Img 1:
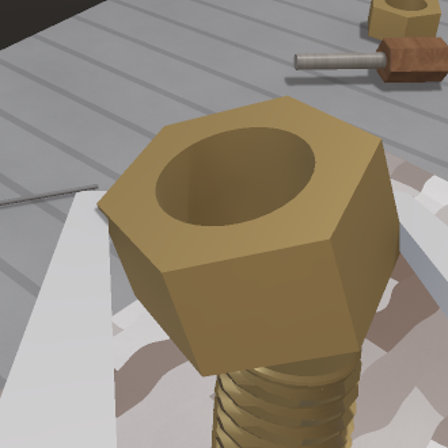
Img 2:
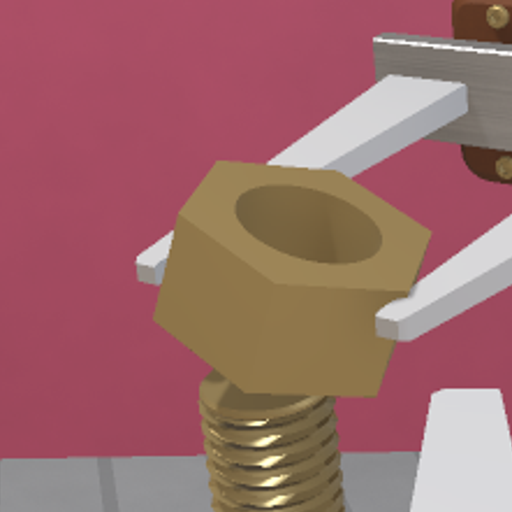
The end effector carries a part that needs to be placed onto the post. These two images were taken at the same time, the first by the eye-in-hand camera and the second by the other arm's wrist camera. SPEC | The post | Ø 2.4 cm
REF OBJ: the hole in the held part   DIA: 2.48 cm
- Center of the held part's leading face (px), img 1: (264, 272)
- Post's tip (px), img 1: (289, 331)
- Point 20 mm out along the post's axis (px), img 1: (300, 226)
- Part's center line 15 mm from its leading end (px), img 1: (241, 200)
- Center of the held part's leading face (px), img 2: (279, 327)
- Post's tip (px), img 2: (264, 380)
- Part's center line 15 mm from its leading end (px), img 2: (301, 251)
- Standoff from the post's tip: 11.2 mm
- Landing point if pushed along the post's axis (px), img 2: (286, 387)
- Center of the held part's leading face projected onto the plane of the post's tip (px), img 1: (259, 329)
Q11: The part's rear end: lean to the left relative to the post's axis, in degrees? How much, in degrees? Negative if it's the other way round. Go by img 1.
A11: 17
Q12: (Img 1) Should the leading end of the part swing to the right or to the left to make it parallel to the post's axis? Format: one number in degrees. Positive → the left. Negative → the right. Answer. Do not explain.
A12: 17
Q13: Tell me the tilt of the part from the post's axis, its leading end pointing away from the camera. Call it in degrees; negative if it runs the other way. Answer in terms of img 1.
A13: 12
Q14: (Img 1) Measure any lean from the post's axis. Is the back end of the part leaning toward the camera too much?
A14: Yes
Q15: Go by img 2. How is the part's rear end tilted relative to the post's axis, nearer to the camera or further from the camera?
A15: Nearer
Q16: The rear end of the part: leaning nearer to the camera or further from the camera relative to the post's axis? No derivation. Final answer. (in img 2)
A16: Nearer
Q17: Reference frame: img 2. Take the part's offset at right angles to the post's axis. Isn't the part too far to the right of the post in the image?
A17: Yes
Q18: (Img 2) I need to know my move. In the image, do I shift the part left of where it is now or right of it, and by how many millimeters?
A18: Left of it, 3.5 mm
